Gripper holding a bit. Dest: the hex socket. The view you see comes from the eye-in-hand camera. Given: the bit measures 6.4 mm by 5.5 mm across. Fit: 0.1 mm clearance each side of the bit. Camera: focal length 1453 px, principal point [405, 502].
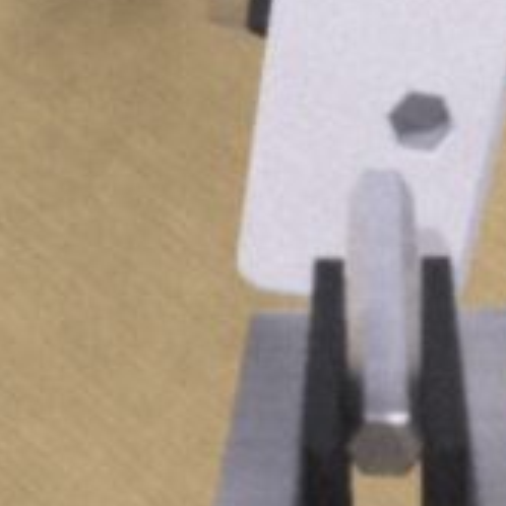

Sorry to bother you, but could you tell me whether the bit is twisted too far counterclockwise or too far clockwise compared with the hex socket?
Counterclockwise

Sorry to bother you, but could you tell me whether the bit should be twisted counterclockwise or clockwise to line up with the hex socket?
Clockwise

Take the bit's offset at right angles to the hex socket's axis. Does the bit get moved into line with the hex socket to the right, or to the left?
right

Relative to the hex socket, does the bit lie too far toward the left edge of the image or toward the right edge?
It lies too far toward the left edge.

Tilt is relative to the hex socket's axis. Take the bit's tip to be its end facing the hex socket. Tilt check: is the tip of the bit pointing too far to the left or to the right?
left

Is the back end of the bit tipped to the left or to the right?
right

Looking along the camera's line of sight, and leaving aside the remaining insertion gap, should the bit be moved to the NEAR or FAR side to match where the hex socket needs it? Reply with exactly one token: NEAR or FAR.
NEAR
